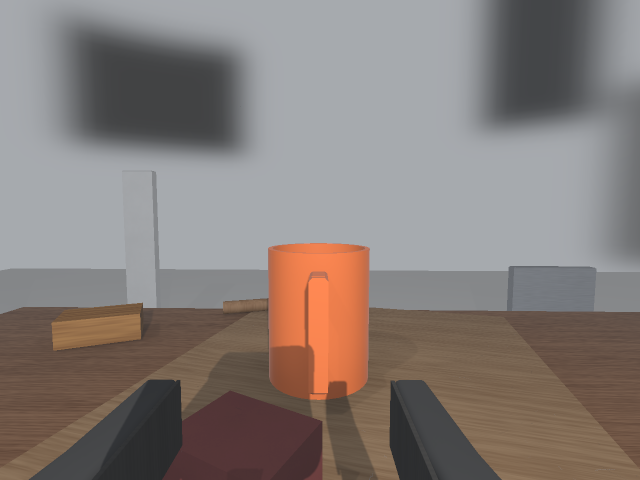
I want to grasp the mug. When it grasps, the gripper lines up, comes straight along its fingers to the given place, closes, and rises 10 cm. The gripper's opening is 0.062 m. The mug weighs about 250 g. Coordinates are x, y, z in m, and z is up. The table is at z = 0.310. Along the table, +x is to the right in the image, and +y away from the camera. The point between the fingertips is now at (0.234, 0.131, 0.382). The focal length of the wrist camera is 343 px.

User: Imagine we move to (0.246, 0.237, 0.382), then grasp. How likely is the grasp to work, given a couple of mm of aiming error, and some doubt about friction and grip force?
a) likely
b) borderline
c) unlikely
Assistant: b
